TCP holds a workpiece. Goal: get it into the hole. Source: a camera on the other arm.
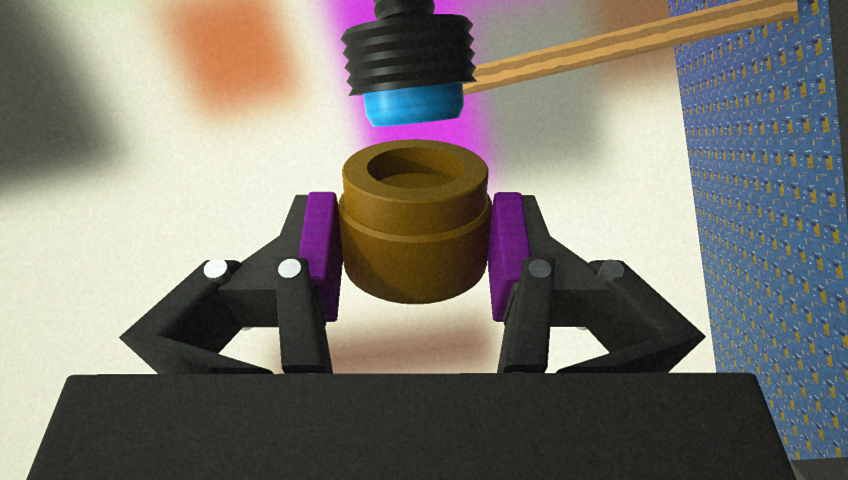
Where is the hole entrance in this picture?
(415, 166)
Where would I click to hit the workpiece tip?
(416, 121)
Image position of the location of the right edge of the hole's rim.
(463, 166)
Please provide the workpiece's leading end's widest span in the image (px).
87 px
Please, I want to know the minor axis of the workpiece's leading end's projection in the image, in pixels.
3 px
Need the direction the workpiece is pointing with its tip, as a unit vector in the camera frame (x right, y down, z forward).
[0.10, 0.96, 0.25]
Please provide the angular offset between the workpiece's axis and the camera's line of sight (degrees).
88°
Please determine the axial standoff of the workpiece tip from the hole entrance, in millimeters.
10.1 mm
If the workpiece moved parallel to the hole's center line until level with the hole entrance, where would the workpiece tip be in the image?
(416, 163)
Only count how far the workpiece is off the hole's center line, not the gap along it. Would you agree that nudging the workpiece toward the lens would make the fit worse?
No
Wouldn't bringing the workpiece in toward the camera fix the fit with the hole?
Yes
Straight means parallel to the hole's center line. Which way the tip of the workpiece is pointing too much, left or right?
It points too much to the right.
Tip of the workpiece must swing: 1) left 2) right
1
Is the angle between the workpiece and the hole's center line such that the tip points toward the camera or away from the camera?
Toward
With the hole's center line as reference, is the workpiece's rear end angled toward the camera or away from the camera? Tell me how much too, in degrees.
Away, 18°
